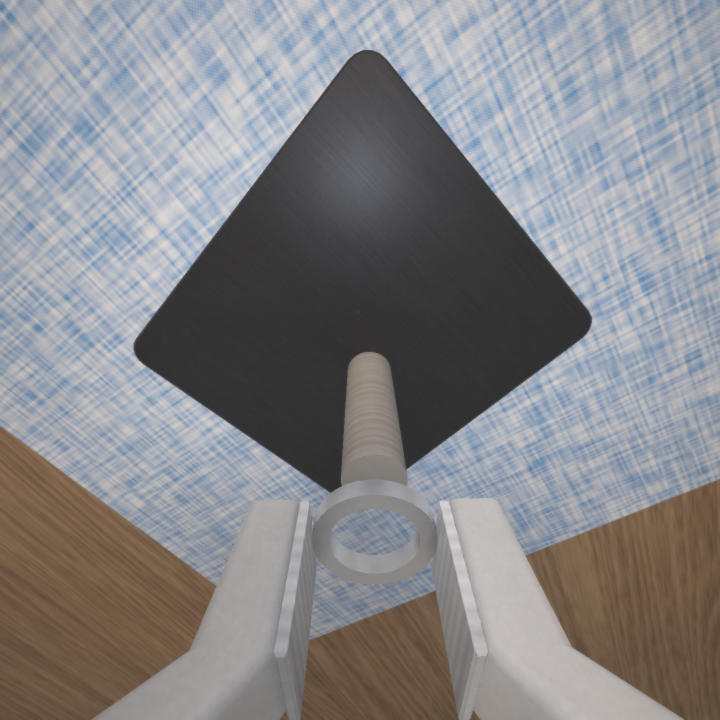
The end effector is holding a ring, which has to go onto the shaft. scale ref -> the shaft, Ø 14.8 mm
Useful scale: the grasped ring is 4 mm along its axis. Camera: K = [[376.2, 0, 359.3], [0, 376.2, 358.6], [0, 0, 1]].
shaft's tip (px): (374, 480)
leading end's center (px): (374, 524)
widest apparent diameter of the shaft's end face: 66 px
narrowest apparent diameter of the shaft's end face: 50 px
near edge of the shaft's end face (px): (373, 454)
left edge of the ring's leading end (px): (314, 526)
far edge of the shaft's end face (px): (375, 504)
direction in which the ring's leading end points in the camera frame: [0.02, -0.41, 0.91]
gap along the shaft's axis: 12.0 mm
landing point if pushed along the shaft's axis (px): (372, 478)
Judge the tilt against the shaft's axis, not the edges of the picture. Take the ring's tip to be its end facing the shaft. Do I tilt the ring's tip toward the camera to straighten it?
Yes.
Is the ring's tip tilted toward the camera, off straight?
No.
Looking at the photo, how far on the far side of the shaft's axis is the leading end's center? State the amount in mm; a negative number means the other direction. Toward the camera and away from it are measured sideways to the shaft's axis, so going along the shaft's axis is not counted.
-0.5
